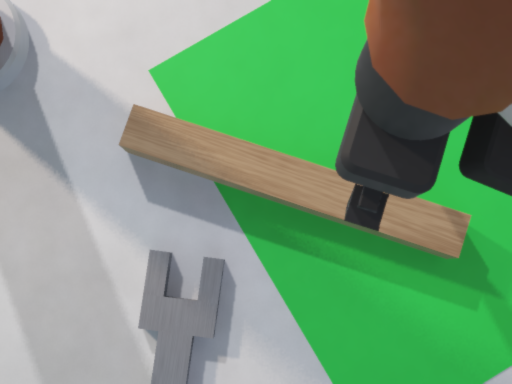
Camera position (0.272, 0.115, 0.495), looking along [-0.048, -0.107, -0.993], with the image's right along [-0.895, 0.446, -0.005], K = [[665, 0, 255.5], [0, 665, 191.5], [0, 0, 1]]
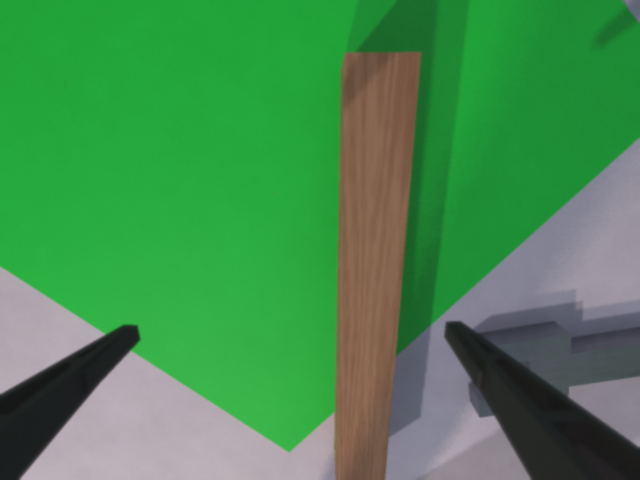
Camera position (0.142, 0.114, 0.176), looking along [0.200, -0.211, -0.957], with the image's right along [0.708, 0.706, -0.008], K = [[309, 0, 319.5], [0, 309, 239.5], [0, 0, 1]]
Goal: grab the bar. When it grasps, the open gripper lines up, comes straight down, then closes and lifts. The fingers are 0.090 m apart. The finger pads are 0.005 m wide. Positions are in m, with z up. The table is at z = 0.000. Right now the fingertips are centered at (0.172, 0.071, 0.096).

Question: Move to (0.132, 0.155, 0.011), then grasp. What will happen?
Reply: It's held firmly, and lifts cleanly.
